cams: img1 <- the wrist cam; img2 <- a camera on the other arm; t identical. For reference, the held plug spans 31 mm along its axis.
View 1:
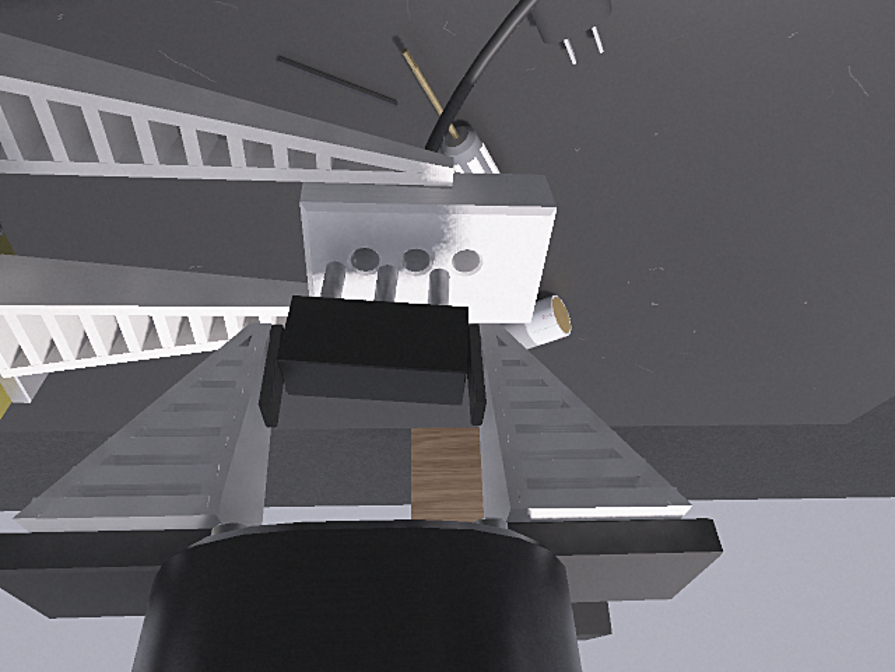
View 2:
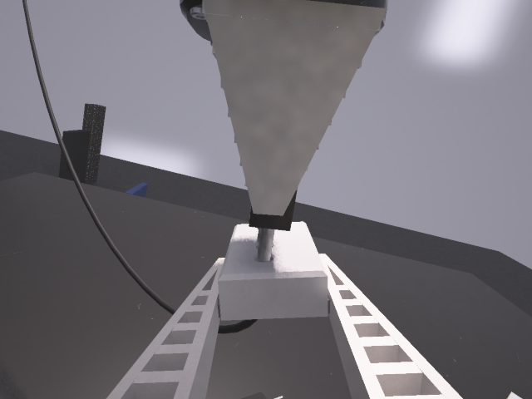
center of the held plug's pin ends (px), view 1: (388, 271)
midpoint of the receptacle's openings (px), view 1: (416, 262)
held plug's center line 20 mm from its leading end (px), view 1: (378, 341)
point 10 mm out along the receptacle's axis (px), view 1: (418, 289)
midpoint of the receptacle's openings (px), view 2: (264, 245)
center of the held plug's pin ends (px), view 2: (263, 242)
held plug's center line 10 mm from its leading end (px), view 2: (266, 217)
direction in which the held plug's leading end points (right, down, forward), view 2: [-0.13, 0.94, 0.33]
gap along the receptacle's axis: 4 mm
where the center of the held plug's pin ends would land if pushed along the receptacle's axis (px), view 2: (263, 251)
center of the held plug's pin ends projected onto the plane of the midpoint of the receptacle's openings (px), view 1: (387, 261)
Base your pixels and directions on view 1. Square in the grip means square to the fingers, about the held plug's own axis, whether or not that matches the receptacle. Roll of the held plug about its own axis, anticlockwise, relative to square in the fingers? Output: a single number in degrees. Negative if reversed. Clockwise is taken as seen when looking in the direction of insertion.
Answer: 0
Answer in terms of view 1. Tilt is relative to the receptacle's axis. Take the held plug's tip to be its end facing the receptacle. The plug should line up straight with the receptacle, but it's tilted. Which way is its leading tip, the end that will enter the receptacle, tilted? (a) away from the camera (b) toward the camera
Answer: b
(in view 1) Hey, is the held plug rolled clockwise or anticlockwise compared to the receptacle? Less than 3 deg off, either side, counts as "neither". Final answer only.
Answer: neither
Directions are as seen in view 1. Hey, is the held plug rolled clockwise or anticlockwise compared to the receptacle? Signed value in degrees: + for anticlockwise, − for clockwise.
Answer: +1
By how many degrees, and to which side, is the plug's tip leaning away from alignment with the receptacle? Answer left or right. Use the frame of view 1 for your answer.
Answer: 7 degrees, right
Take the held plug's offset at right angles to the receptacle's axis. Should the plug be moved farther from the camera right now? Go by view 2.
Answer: Yes
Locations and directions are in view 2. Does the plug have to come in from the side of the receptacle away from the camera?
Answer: No
